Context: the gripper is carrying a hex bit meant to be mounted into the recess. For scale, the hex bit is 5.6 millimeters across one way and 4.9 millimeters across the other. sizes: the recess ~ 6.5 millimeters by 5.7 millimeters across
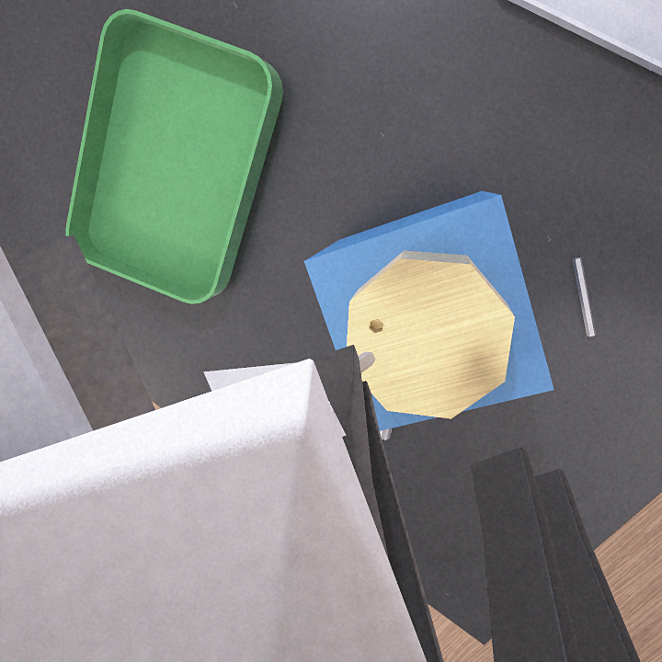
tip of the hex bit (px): x=368, y=358
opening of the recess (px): x=376, y=326
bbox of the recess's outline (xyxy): [369, 320, 383, 333]
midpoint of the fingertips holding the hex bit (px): x=331, y=380
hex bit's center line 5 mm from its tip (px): x=364, y=361
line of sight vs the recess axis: 16 deg
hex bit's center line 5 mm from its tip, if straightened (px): x=366, y=362
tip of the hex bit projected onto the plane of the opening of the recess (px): x=381, y=324
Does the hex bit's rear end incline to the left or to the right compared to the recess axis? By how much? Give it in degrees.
12 deg left
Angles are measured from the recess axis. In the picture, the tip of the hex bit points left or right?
right
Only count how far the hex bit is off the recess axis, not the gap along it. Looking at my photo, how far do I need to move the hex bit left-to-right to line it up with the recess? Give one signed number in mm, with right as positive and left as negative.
-1.8 mm
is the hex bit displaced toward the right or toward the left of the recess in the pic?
toward the right
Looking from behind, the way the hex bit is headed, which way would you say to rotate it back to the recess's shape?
Counterclockwise.
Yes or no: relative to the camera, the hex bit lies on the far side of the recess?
No
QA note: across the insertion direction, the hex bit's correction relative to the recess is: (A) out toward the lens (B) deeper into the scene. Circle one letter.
B
